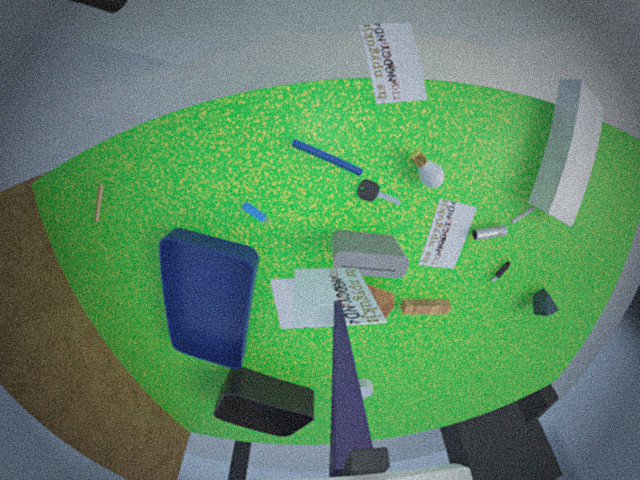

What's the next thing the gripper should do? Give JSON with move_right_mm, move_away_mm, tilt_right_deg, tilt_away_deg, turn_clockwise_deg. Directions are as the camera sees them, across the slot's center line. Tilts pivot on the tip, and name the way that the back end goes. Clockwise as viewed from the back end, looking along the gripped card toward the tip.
{"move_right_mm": 38.7, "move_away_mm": 19.6, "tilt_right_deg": -6, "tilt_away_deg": 10, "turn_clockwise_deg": 6}
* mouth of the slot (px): (369, 268)
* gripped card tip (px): (326, 268)
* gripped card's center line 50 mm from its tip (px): (333, 295)
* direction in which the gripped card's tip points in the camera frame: [-0.07, -0.26, 0.96]
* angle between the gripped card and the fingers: 11.4 degrees
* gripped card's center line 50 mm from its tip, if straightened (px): (327, 306)
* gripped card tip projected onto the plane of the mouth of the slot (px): (325, 259)
